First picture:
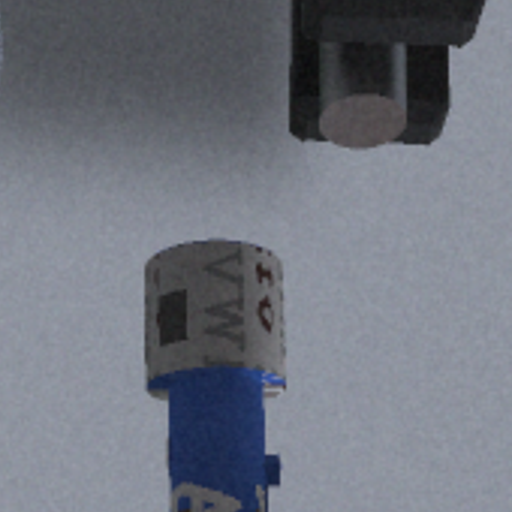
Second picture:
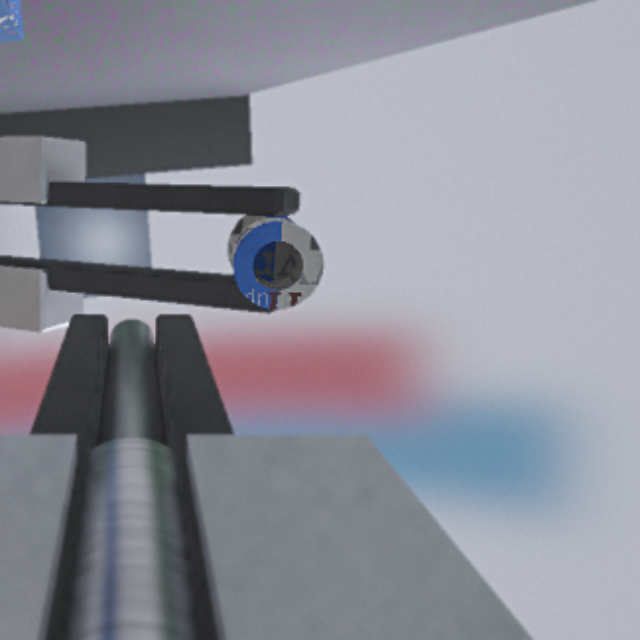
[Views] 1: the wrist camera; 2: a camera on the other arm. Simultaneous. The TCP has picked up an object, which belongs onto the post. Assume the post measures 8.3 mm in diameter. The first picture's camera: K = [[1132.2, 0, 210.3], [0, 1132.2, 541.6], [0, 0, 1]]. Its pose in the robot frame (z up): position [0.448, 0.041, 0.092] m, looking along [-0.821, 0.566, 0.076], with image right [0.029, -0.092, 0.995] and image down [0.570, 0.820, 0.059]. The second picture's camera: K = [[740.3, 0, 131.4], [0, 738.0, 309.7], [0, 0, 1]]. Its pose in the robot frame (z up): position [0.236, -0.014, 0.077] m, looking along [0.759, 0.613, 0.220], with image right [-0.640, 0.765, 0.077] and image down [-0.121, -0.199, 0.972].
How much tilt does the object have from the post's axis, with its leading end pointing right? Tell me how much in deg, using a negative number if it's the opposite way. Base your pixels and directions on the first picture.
-2

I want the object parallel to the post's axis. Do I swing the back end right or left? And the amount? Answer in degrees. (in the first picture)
2° left

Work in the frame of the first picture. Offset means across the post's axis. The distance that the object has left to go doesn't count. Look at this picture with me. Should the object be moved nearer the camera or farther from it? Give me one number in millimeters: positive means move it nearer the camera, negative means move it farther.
+25 mm

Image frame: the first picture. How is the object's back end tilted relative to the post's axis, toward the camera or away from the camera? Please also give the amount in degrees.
7° away

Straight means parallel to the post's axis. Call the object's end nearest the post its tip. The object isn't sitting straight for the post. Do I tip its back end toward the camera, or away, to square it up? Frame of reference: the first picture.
Toward
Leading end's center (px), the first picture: [213, 267]
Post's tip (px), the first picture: [362, 122]
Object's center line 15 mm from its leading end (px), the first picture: [216, 392]
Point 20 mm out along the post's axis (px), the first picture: [363, 315]
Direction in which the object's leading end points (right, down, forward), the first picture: [-0.02, -0.99, 0.15]
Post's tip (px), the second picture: [131, 340]
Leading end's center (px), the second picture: [278, 265]
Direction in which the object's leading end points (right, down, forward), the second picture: [-0.12, 0.16, -0.98]
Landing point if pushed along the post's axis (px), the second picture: [279, 266]
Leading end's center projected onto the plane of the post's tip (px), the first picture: [213, 259]

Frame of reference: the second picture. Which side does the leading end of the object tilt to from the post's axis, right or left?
Left

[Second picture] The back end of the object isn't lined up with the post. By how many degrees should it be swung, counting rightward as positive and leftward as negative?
-7°
